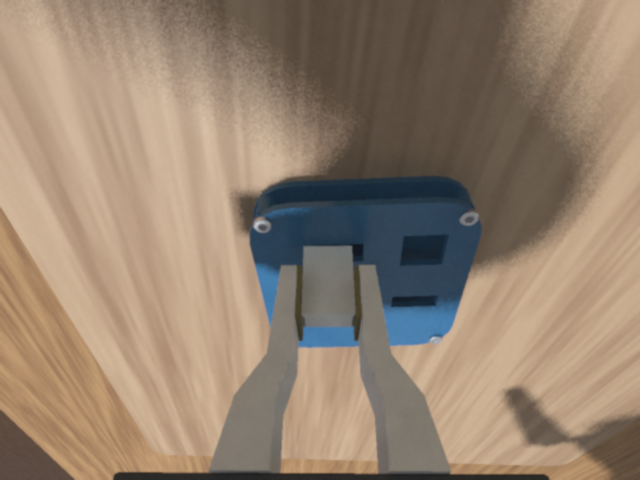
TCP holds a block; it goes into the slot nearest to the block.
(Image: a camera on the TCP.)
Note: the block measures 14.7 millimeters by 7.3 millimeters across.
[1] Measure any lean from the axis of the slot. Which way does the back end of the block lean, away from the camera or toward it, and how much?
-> Away from the camera, 7 degrees.

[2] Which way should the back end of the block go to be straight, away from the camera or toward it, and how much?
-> Toward the camera, 7 degrees.

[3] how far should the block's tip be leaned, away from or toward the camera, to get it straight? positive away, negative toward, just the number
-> +7°

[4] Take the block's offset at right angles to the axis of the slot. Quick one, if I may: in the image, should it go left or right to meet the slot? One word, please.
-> right

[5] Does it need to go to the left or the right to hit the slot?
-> right

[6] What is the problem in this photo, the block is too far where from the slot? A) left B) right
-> A

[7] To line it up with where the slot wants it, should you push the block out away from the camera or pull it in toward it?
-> Push out

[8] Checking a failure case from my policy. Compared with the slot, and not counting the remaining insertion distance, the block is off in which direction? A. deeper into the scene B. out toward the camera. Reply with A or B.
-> B

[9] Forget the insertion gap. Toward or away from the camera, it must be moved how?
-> Away from the camera
